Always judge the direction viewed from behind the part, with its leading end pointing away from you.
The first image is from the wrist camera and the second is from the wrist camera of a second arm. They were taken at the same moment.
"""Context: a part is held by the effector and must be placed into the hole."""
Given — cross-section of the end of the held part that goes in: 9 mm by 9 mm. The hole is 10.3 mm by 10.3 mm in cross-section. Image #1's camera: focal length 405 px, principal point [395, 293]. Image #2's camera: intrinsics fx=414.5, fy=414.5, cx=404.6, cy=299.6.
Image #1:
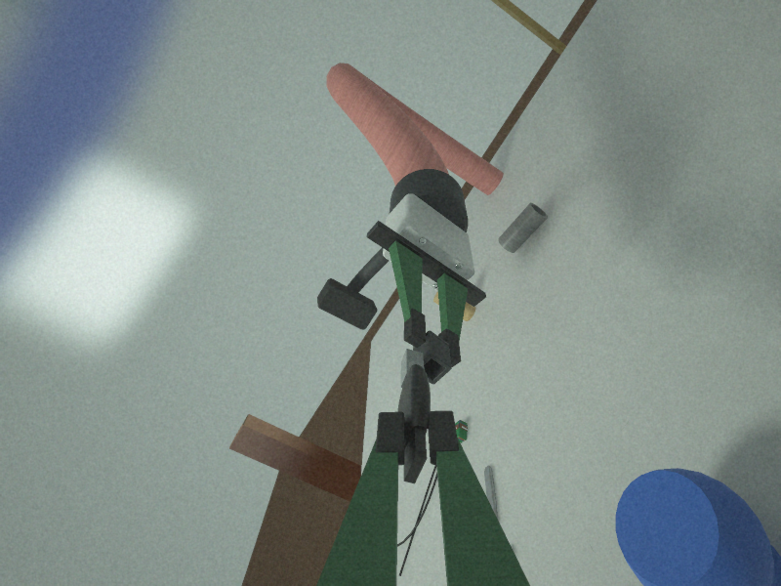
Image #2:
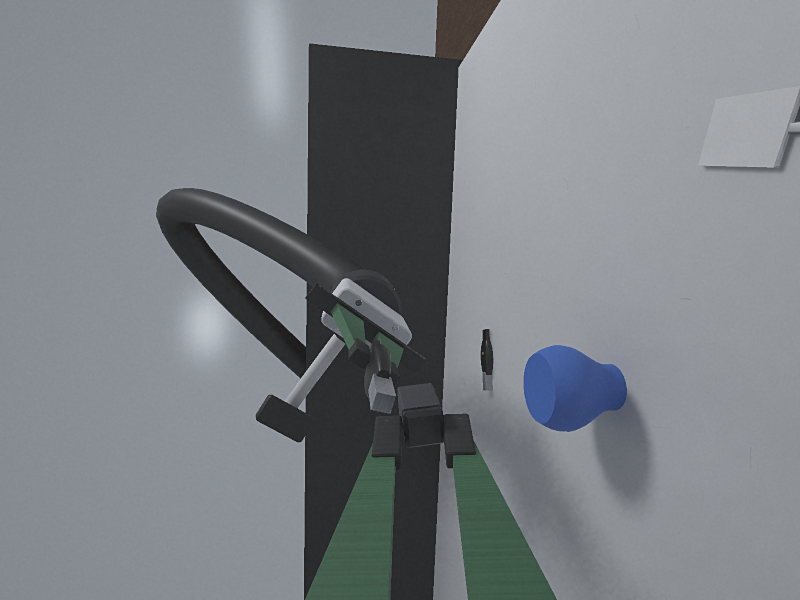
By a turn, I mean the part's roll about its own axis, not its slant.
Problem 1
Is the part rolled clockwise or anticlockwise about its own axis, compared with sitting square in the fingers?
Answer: clockwise
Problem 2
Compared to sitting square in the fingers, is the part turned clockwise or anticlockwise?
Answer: clockwise
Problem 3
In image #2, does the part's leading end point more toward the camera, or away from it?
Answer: toward
